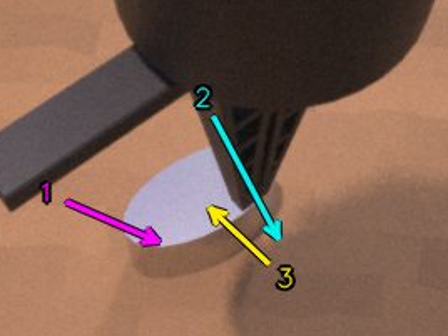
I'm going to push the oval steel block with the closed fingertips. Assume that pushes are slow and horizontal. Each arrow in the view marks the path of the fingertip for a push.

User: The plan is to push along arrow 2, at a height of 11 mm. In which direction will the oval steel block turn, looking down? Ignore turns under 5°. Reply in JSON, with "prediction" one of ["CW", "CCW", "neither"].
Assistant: {"prediction": "CW"}
